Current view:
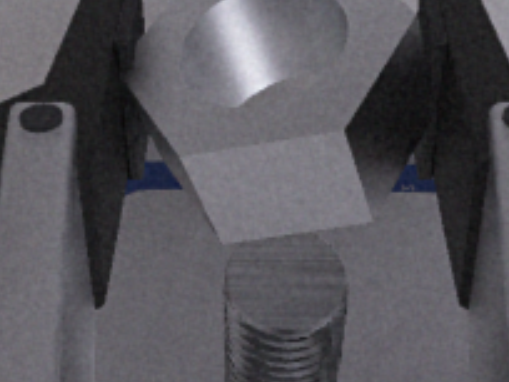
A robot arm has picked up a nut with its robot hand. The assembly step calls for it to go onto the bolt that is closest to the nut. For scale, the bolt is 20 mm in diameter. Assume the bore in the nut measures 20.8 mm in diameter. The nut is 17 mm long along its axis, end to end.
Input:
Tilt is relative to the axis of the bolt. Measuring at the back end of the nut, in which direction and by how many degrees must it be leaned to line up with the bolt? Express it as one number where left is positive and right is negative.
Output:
-15.7°
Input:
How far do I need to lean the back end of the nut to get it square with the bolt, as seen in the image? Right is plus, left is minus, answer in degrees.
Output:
15.7°
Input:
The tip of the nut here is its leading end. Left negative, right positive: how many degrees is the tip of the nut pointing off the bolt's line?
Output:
15.7°
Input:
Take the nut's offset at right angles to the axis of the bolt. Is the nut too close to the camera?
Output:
Yes.
